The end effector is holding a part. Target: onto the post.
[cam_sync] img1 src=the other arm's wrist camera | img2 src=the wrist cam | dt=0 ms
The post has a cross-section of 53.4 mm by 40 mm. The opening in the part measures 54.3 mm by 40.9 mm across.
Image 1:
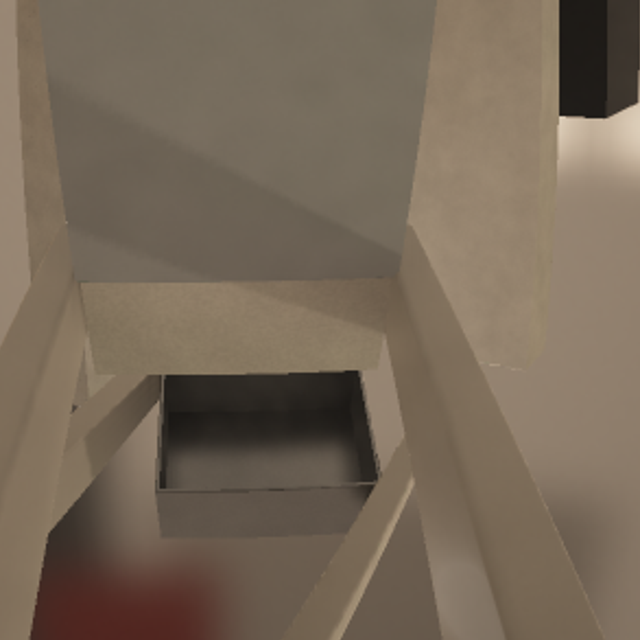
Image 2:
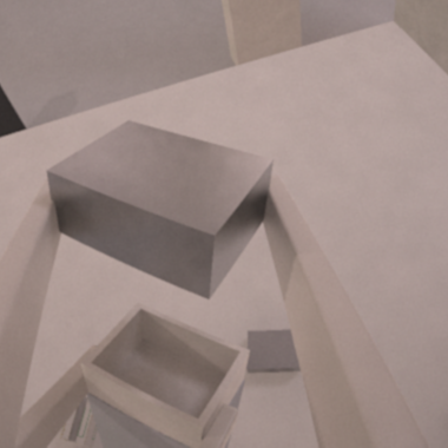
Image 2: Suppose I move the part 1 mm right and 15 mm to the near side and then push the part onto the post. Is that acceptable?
Yes. It's already straight, so go ahead.

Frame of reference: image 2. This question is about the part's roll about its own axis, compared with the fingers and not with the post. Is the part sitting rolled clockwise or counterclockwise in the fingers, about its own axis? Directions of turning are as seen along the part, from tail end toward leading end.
Clockwise
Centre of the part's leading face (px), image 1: [265, 423]
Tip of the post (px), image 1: [234, 301]
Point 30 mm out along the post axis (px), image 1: [234, 395]
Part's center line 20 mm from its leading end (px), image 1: [263, 466]
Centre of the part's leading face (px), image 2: [162, 227]
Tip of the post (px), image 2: [166, 359]
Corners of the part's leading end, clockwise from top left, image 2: [56, 231], [130, 174], [265, 218], [209, 300]
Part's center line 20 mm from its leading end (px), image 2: [162, 176]
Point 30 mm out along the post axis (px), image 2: [166, 311]
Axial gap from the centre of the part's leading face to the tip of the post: 56 mm
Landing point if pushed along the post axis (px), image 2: [163, 330]
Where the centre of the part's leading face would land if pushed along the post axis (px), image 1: [272, 263]

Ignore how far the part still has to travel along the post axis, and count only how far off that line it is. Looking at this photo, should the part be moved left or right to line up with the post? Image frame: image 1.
It should be moved left.
